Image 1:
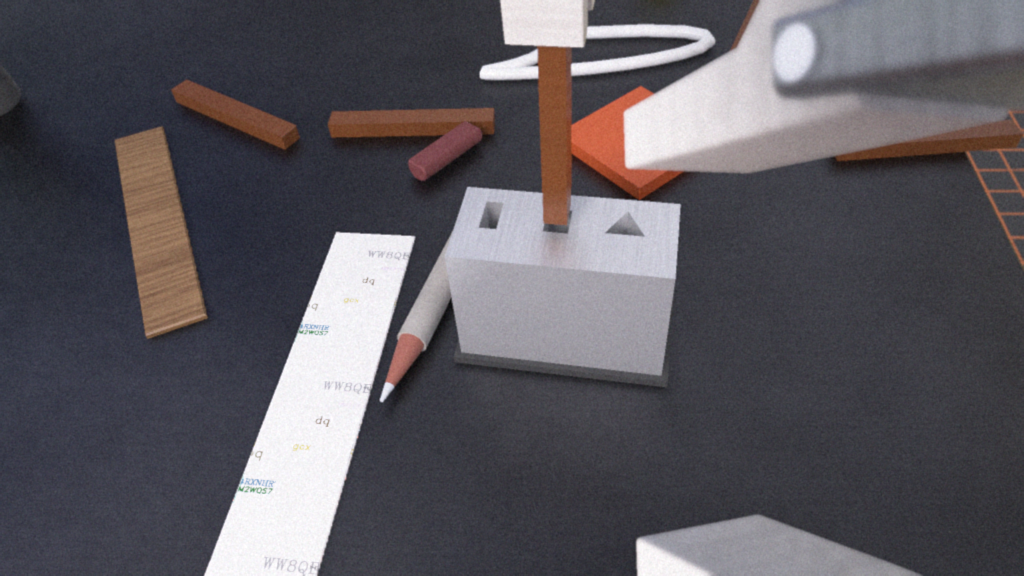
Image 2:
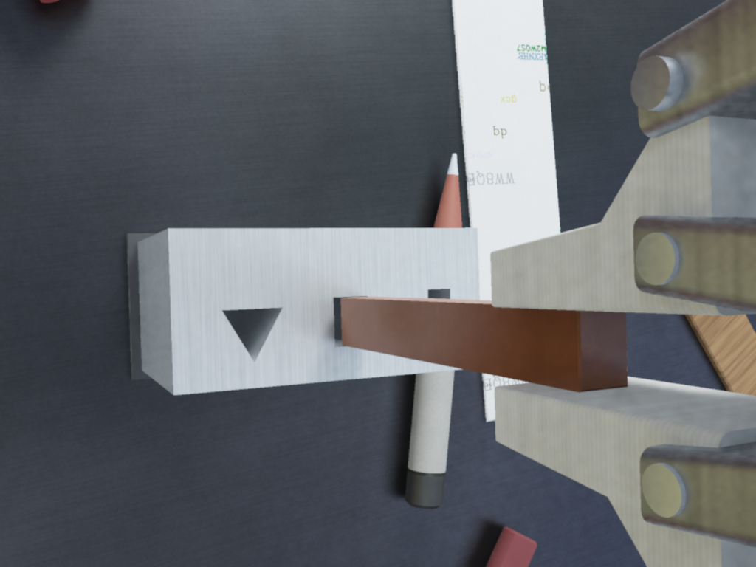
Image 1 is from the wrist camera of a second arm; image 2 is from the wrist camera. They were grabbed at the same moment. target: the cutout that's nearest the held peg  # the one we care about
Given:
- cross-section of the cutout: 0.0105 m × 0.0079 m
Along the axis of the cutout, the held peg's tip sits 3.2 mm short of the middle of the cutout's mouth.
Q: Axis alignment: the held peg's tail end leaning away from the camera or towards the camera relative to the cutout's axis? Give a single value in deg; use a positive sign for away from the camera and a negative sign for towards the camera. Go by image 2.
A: 0

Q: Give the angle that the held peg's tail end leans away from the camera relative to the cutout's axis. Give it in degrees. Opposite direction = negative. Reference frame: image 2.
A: 0

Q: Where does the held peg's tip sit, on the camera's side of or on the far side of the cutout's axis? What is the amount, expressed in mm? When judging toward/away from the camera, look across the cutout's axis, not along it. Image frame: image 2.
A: 0.0 mm

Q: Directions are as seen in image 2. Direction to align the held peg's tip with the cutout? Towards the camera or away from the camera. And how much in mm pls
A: 0.0 mm

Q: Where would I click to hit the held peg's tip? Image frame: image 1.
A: x=557, y=214

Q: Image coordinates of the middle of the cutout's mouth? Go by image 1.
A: x=557, y=220

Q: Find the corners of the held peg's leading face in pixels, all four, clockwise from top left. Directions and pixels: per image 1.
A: x=548, y=202, x=571, y=204, x=566, y=226, x=543, y=223

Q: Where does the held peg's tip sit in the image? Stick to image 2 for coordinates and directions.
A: x=357, y=320

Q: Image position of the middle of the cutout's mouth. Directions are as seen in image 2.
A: x=351, y=321

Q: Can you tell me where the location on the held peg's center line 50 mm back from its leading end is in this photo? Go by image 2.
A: x=485, y=334

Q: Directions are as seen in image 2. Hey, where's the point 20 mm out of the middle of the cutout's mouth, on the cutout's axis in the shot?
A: x=391, y=325

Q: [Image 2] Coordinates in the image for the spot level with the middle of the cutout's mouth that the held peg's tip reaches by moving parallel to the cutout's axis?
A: x=351, y=320

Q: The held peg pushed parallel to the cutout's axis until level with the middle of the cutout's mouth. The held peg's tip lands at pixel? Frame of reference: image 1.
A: x=557, y=221
